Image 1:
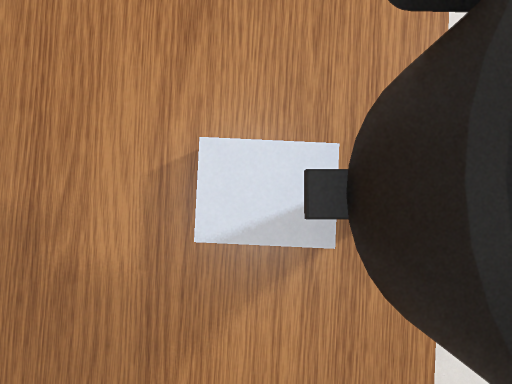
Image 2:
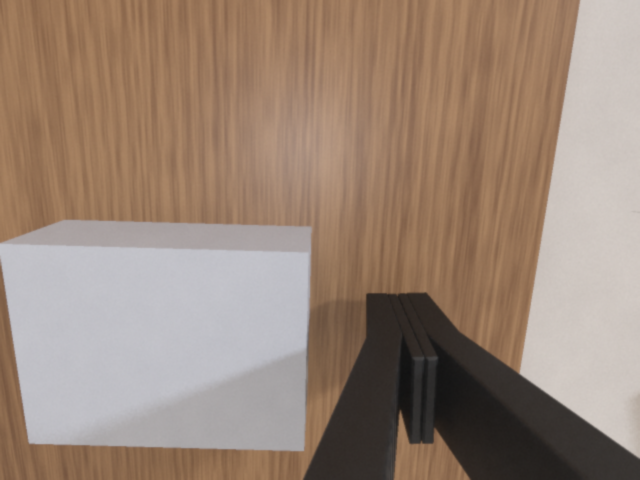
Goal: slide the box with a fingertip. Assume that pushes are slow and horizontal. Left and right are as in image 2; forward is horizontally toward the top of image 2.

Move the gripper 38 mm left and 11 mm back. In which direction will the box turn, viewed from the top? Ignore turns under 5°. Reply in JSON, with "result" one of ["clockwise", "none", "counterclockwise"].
{"result": "clockwise"}

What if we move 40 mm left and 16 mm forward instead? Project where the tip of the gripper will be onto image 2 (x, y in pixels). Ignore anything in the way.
[251, 270]

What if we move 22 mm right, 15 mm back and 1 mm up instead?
[471, 378]

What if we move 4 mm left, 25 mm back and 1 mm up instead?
[379, 407]
